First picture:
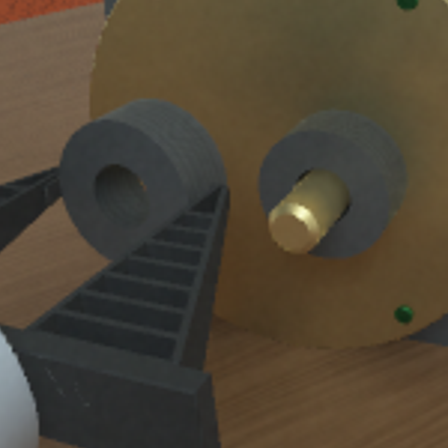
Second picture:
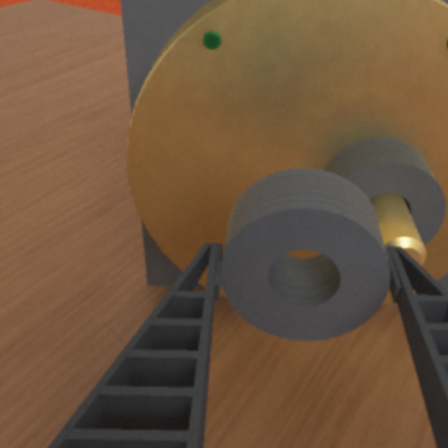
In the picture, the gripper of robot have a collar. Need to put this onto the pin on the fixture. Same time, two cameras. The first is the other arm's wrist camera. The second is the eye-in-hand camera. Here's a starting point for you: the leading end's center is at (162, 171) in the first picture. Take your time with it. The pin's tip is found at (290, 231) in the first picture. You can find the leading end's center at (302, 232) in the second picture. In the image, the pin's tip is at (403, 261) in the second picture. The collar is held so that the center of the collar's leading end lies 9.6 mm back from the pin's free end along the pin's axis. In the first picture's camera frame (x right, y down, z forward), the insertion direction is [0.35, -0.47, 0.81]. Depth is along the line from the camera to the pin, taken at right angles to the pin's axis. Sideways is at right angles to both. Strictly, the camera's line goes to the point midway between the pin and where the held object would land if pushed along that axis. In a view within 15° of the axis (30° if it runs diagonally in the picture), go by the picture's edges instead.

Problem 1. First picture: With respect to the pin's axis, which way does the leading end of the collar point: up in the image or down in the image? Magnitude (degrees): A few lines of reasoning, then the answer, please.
Leading end at (162, 171)
10 mm back along its center line: (140, 185)
If it were straight, that would be at (142, 186)
The difference has a component of 2.7 px up in the image
At about 3.91 px/mm, that's 2.7 / 3.91 = 0.7 mm
Its back end leans asin(0.7 / 10) = 4° that way, so its leading end points down in the image
Final answer: down, 4°

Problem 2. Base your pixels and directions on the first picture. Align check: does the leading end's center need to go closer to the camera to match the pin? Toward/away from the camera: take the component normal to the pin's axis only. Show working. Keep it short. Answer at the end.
The first picture: leading end at (162, 171), pin at (290, 231)
The second picture: leading end at (302, 232), pin at (403, 261)
Let g be the gap along the axis, d the offset away from the first picture's camera, and s the offset downward in the first picture
s ≈ -34.8 mm
In the first picture it looks 10.5 mm out along the axis: 0.58 g + 0.81 d + 0.1 s = 10.5
In the second picture it looks -22.2 mm across the axis (right is positive): -0.93 d + 0.36 s = -22.2
Solving: g = 9.6 mm, d = 10.4 mm
Final answer: yes

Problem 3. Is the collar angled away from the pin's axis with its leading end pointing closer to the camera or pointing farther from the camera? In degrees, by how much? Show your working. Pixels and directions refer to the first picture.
Leading end at (162, 171)
10 mm back along its center line: (140, 185)
If it were straight, that would be at (142, 186)
The difference has a component of 0.9 px farther from the camera
At about 3.02 px/mm, that's 0.9 / 3.02 = 0.3 mm
Its back end leans asin(0.3 / 10) = 2° that way, so its leading end points closer to the camera
Final answer: closer, 2°

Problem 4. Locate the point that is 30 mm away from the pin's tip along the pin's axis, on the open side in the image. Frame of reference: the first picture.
(242, 286)

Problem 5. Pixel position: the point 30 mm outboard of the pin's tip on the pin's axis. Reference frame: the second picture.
(433, 343)

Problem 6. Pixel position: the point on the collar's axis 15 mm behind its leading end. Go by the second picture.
(303, 270)

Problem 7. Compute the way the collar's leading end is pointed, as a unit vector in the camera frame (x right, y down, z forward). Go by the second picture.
[0.08, -0.42, 0.90]

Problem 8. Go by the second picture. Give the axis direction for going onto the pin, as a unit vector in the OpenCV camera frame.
[0.01, -0.44, 0.90]

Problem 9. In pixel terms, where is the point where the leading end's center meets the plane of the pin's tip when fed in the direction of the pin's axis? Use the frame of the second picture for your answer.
(300, 211)

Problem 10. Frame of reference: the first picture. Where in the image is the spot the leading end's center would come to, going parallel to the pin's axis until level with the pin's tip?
(179, 157)

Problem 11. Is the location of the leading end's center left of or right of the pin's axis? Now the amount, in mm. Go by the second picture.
left, 25.1 mm
